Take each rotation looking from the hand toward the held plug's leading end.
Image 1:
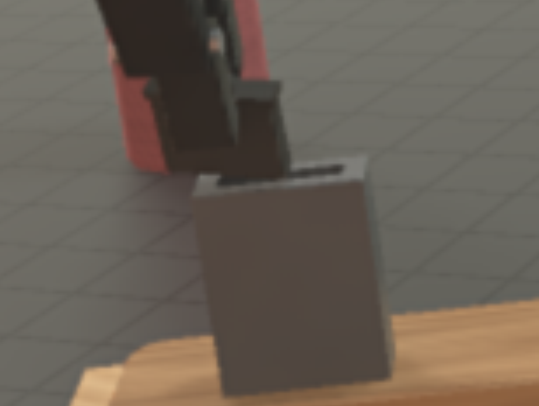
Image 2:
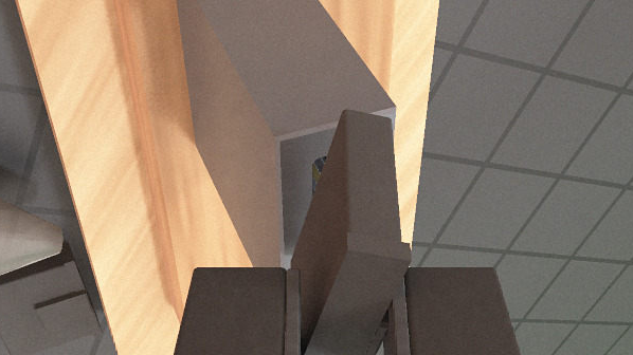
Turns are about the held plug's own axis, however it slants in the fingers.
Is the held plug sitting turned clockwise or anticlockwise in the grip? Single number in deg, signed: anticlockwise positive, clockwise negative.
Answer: -14
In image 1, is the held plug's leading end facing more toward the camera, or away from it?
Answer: away
